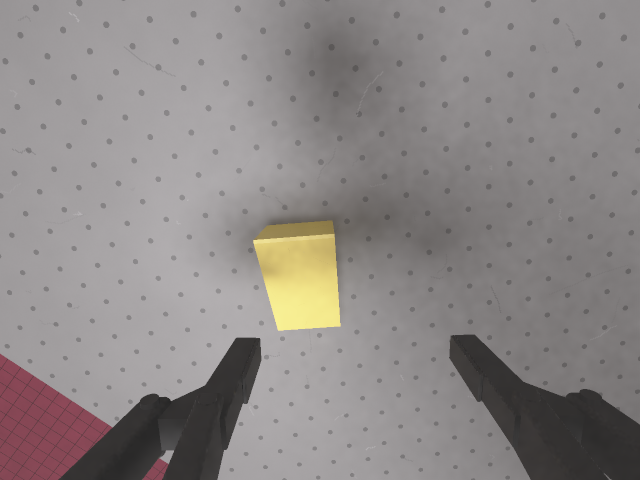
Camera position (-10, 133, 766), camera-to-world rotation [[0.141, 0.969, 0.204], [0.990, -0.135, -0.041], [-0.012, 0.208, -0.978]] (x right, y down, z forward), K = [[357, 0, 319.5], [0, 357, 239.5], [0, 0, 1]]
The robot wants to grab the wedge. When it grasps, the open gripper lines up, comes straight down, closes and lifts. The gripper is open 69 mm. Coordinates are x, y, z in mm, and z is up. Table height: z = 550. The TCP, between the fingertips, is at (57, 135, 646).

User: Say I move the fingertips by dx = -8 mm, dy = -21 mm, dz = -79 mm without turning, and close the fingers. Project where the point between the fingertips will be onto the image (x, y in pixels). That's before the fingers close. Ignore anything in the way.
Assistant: (305, 272)

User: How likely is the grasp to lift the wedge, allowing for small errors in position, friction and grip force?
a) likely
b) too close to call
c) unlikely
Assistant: a
